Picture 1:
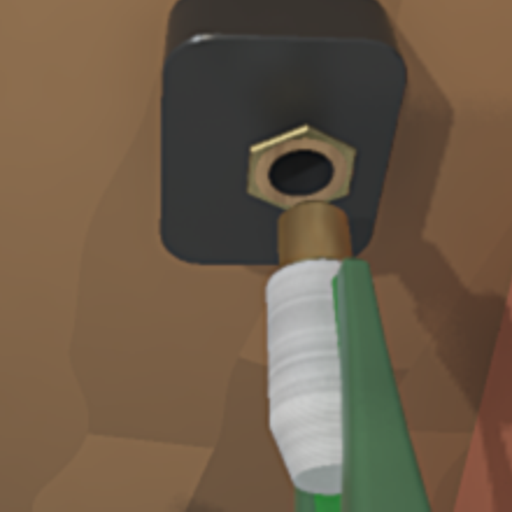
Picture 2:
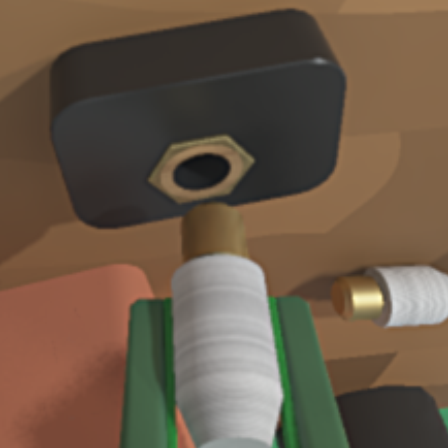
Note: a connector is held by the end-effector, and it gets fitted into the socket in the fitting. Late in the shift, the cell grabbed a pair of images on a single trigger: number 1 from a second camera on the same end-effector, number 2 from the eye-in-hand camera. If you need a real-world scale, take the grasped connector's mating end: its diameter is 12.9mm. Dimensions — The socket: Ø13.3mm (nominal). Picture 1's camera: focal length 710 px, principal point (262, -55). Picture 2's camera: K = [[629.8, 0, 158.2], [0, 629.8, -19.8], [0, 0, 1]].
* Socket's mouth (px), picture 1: (301, 173)
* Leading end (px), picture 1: (311, 214)
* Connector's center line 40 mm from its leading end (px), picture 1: (333, 470)
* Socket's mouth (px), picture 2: (201, 172)
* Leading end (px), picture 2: (211, 214)
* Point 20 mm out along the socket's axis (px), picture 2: (222, 258)
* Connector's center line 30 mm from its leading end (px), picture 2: (226, 372)
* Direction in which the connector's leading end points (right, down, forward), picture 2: [-0.02, -0.59, 0.81]
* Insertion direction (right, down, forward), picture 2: [-0.15, -0.59, 0.79]
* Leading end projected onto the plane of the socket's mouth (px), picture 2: (201, 175)
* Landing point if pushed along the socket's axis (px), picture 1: (306, 173)
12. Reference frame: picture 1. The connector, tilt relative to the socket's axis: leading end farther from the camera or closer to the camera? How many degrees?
Closer, 7°
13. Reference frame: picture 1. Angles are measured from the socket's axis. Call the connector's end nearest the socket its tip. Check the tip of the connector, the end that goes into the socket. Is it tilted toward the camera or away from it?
Toward the camera
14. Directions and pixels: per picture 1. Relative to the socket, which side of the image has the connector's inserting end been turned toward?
Right
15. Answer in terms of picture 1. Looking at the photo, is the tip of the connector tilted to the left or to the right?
To the right.
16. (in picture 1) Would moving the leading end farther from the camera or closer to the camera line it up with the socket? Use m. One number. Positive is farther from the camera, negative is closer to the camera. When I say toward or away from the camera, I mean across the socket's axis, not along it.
-0.0003
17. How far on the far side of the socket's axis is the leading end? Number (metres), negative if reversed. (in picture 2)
0.0010
